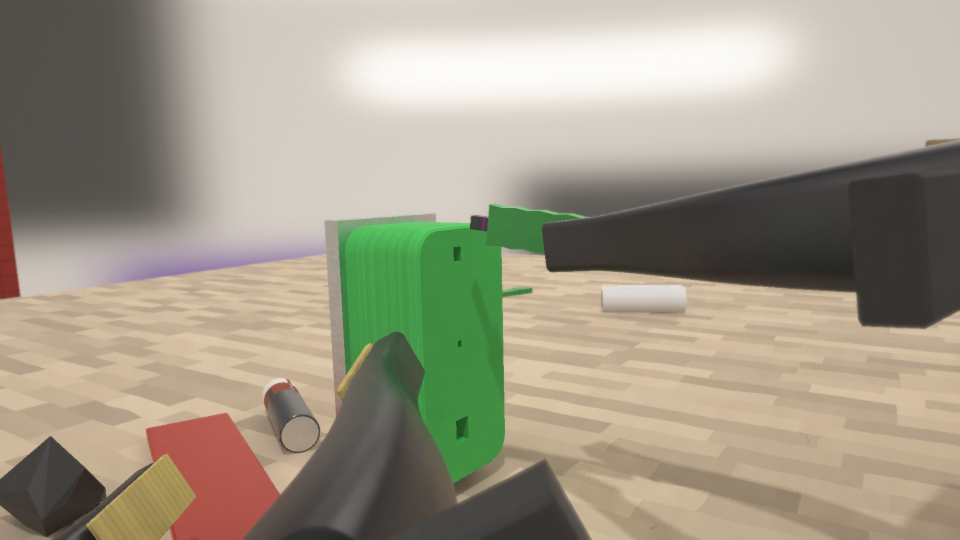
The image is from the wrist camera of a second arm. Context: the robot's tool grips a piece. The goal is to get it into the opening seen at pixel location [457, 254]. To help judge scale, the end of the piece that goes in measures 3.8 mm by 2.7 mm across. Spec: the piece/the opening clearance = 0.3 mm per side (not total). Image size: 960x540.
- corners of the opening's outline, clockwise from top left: [453, 247], [460, 246], [461, 261], [453, 262]
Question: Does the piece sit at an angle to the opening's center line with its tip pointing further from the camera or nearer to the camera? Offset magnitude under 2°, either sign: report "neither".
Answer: nearer
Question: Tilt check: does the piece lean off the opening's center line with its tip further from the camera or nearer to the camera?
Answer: nearer
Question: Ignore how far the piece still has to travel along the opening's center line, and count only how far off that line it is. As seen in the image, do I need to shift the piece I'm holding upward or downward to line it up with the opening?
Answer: downward
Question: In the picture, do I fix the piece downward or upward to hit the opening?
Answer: Fix it downward in the picture.
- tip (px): [472, 221]
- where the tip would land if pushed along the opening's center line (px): [455, 221]
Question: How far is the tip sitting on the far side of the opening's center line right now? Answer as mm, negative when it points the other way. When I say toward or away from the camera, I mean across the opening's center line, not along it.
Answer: -1.5
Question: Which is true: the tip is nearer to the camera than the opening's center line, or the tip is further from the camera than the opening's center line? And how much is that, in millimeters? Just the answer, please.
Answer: nearer, 1.5 mm
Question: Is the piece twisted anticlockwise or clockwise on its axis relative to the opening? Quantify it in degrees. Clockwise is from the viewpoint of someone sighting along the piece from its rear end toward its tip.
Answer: Unclear from this view: somewhere between 23° clockwise and 5° anticlockwise. A closer look or another angle would help.
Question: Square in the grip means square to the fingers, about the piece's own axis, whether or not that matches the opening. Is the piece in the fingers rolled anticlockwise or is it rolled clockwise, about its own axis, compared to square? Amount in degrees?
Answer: Unclear from this view: probably between 11° clockwise and 17° anticlockwise. I'd look again from closer, or from another side.
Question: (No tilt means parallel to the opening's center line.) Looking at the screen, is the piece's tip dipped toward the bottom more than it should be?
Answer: No
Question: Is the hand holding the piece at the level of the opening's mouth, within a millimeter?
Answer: no
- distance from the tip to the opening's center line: 9.5 mm
